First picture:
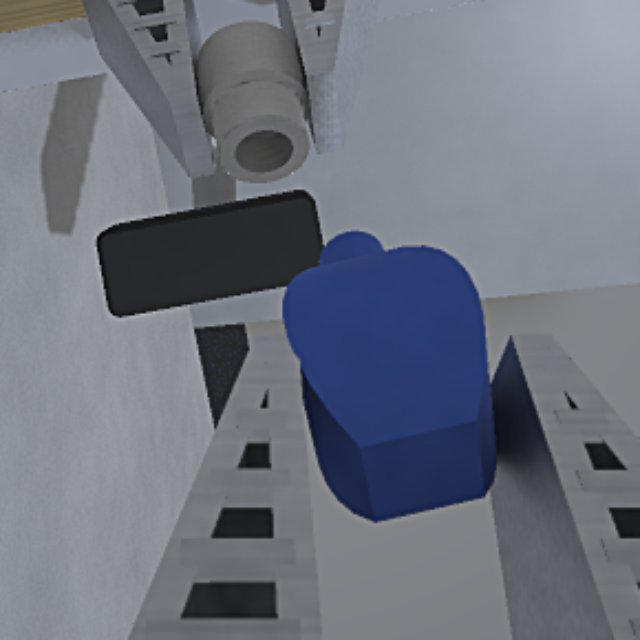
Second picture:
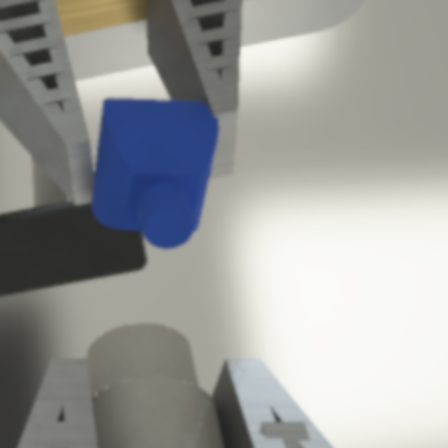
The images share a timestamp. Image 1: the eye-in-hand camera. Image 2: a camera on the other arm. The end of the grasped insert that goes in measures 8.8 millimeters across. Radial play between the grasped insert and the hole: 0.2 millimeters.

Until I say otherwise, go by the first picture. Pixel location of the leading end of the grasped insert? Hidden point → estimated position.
(351, 255)
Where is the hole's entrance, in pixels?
(264, 152)
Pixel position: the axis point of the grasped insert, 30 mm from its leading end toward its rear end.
(411, 435)
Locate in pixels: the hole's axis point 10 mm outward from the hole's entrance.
(273, 198)
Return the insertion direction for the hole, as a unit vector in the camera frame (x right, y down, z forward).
[-0.11, -0.65, 0.75]
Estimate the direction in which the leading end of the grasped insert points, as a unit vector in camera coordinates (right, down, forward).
[-0.11, -0.49, 0.86]
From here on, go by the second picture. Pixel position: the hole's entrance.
(138, 351)
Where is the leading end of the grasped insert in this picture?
(168, 229)
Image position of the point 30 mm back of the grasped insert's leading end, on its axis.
(145, 138)
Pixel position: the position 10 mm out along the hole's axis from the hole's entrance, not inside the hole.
(129, 294)
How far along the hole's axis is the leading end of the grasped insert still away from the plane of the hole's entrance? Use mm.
25.4 mm
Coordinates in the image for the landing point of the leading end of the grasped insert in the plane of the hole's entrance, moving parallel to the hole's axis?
(196, 361)
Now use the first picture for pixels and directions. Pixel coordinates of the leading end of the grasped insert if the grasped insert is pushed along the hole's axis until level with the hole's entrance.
(317, 129)
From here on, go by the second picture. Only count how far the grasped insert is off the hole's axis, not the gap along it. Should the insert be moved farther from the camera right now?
No
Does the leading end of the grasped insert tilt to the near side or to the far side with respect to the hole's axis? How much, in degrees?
near side, 11°
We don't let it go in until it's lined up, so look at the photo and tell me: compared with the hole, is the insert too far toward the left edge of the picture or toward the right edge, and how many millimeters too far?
Toward the right edge, 7.9 mm
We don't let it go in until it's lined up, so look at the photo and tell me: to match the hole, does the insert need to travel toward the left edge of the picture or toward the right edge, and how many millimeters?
Toward the left edge, 7.9 mm
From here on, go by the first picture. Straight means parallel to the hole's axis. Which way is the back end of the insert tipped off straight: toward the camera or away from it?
The back end is tipped toward the camera.
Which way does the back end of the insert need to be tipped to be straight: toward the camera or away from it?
The back end needs to be tipped away from the camera.
